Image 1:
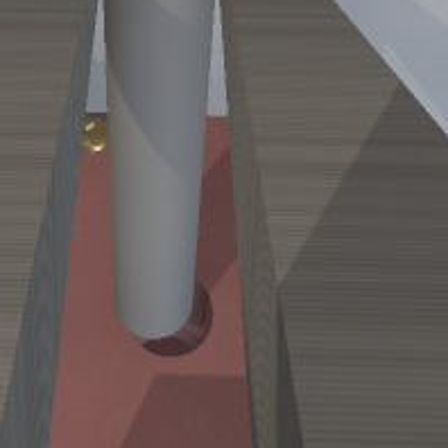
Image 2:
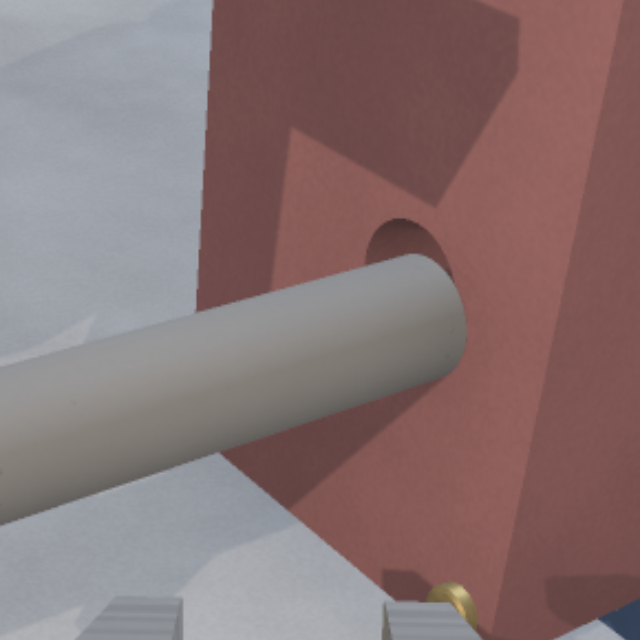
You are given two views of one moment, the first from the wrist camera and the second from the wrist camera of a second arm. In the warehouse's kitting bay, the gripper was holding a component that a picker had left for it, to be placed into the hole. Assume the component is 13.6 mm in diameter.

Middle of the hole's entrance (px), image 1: (169, 312)
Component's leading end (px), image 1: (153, 298)
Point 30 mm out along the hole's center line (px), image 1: (173, 221)
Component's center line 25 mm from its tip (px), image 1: (154, 223)
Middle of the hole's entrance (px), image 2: (408, 287)
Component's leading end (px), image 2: (422, 316)
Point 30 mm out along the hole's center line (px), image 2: (175, 355)
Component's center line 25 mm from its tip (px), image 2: (231, 375)
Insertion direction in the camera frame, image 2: [0.81, -0.29, 0.52]
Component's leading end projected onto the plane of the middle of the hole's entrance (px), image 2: (423, 316)
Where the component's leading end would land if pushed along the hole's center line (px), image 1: (153, 299)
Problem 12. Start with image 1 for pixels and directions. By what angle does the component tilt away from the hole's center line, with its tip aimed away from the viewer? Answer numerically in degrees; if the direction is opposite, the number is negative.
0.0
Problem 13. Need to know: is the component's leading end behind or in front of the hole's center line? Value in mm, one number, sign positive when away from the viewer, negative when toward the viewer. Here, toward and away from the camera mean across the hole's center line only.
2.1
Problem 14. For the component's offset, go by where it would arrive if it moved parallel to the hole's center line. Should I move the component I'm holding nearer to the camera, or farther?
I should move it nearer.
